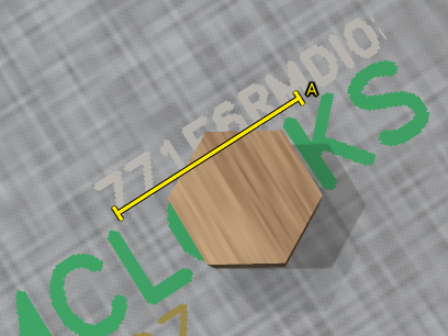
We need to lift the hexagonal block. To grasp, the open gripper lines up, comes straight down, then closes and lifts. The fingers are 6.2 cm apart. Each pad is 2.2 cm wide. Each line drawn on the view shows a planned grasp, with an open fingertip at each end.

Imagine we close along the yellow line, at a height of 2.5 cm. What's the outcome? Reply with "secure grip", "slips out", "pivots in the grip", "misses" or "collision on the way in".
secure grip
